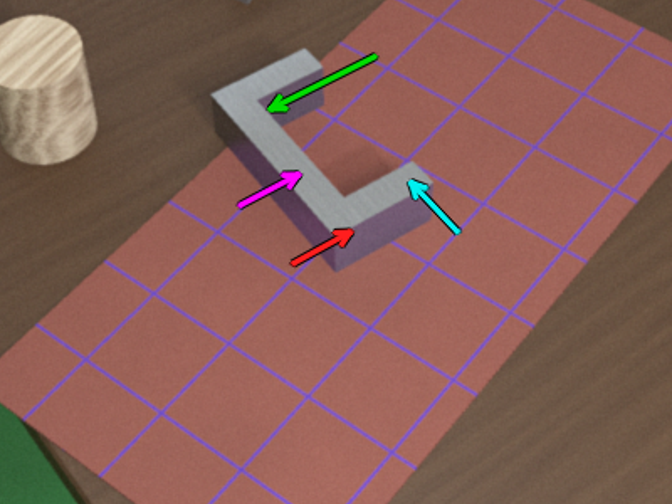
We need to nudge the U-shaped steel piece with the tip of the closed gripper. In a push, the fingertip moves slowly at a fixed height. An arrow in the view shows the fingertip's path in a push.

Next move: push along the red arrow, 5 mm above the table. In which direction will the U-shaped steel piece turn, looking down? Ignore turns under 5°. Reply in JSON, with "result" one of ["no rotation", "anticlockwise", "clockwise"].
{"result": "anticlockwise"}
